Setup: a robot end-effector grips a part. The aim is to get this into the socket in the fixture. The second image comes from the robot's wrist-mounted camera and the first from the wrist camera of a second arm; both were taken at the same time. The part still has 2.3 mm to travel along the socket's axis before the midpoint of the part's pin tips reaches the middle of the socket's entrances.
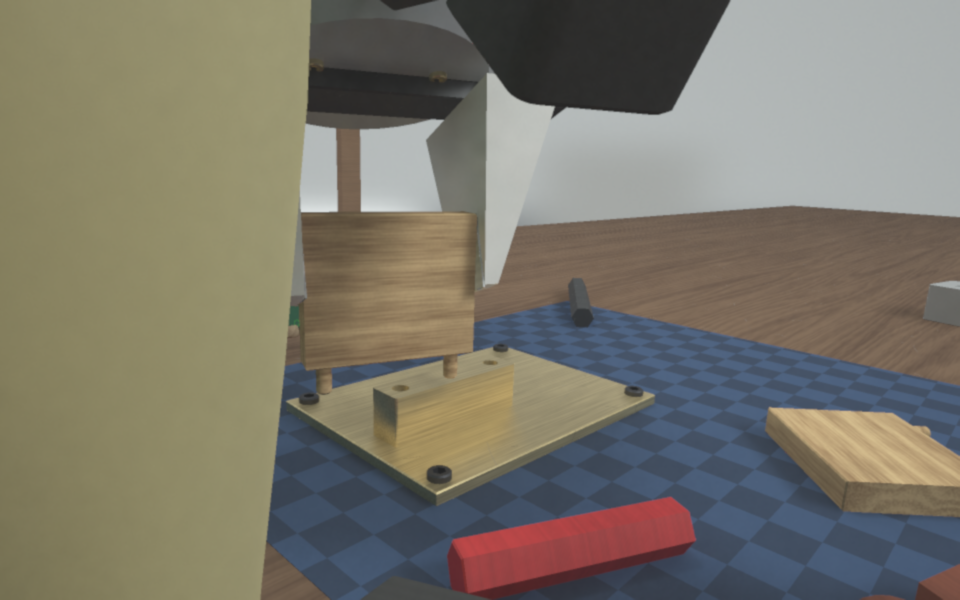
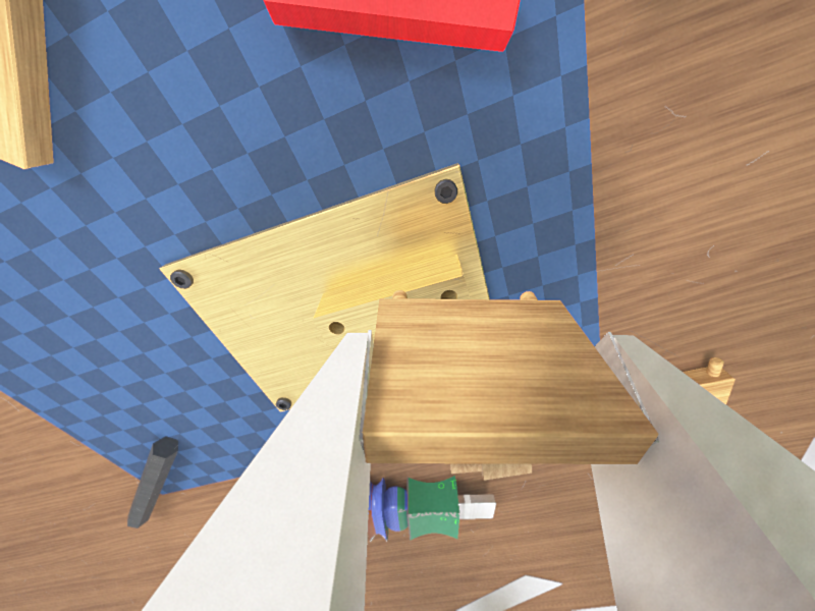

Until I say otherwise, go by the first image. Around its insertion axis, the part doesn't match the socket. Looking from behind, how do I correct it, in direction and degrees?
Counter-clockwise by 19°

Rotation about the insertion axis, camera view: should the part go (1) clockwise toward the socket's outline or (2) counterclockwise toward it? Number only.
2

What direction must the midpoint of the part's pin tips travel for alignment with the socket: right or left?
Right

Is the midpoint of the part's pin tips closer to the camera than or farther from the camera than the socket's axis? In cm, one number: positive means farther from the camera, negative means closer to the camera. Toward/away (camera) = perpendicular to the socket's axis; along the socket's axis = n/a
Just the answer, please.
-1.5

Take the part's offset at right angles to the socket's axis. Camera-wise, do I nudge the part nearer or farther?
farther

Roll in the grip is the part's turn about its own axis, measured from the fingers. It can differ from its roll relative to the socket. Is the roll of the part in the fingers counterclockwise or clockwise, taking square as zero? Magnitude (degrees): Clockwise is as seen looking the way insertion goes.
0°
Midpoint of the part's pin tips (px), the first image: [389, 384]
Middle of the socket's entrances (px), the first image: [448, 374]
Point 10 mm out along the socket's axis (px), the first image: [449, 343]
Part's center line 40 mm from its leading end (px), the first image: [389, 245]
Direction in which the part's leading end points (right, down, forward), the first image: [-0.03, 0.97, 0.23]
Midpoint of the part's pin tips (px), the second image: [463, 295]
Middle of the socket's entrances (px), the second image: [391, 313]
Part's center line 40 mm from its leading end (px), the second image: [495, 408]
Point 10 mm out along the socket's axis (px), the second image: [389, 333]
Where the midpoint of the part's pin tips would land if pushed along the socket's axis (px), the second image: [462, 291]
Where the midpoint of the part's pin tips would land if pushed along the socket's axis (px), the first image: [389, 392]
